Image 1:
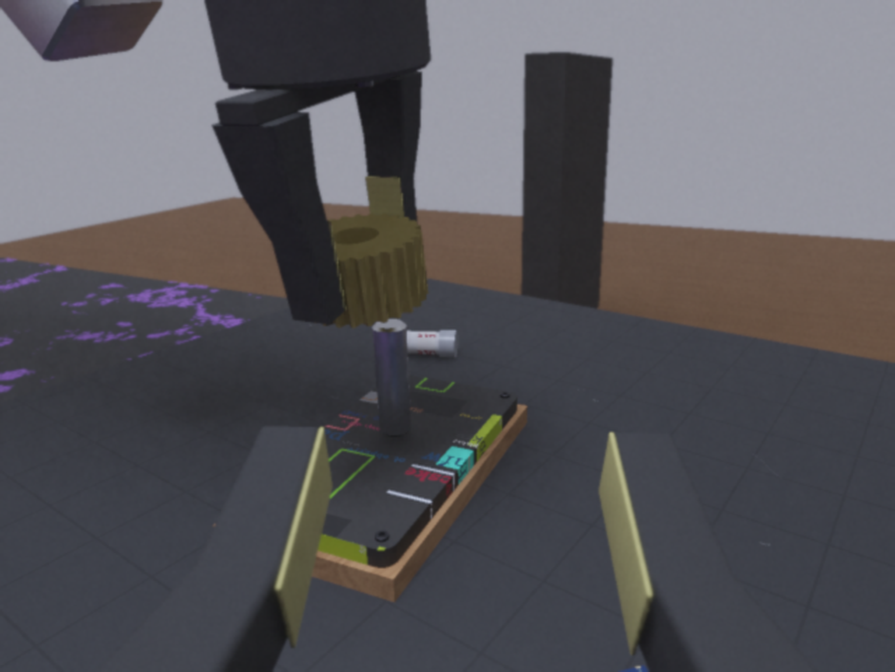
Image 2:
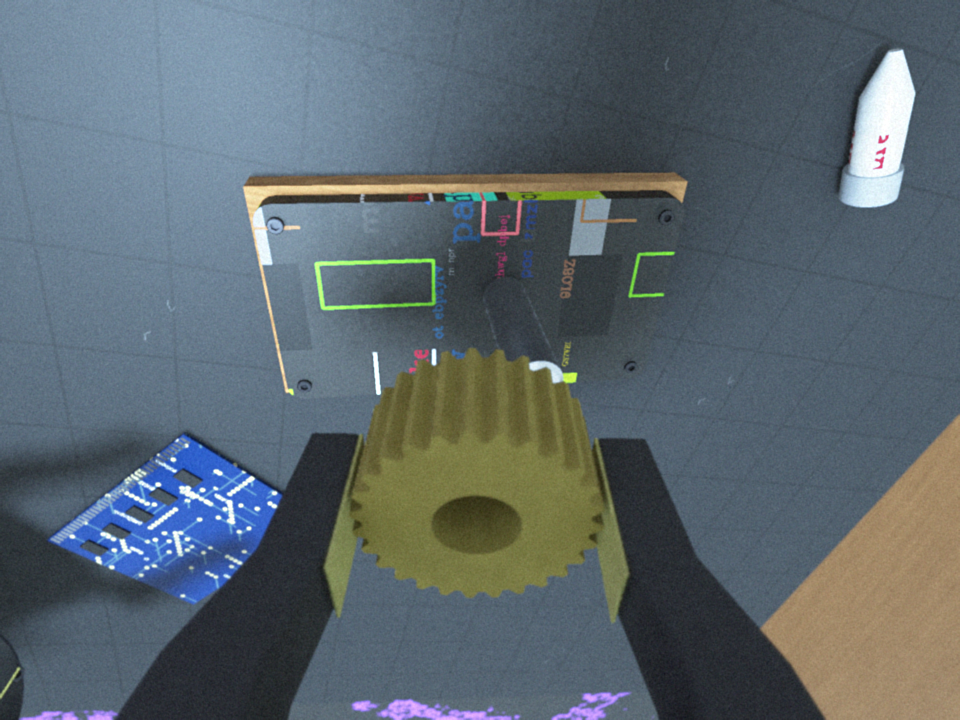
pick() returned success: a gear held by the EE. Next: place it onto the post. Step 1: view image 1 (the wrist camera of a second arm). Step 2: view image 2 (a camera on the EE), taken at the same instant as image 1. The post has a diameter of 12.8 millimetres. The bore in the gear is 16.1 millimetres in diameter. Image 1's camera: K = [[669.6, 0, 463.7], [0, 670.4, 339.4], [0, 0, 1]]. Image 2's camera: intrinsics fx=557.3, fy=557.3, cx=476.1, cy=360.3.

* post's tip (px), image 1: (389, 323)
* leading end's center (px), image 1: (364, 297)
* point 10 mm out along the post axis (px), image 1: (387, 298)
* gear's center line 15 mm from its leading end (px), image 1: (358, 257)
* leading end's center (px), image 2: (478, 435)
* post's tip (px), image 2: (538, 386)
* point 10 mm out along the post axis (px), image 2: (548, 414)
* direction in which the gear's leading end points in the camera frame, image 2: [0.01, -0.58, 0.81]
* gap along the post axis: 1.48 cm
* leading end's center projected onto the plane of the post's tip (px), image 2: (469, 392)
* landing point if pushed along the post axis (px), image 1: (367, 337)
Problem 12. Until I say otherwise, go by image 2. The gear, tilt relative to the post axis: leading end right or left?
right
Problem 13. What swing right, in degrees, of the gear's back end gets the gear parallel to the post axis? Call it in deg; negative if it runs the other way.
9
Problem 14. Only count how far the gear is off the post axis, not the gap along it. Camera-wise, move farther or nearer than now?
Farther
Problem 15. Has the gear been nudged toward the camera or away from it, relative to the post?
Toward it
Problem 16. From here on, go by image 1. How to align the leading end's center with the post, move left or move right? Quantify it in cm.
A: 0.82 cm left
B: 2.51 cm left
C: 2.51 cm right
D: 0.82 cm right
D
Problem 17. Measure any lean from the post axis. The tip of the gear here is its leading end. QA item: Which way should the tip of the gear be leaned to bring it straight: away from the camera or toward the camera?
The tip should be leaned 8° toward the camera.
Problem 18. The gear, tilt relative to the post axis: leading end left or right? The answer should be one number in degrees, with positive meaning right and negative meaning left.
4
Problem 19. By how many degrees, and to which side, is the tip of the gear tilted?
4° to the right
